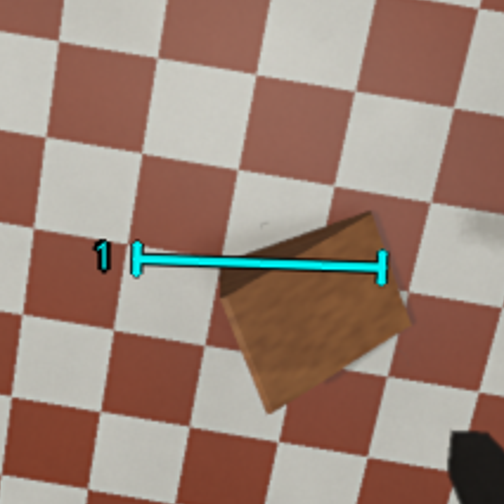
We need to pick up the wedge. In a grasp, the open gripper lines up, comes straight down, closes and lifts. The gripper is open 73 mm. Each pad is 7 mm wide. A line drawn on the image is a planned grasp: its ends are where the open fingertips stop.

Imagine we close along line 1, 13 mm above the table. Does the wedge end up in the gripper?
No
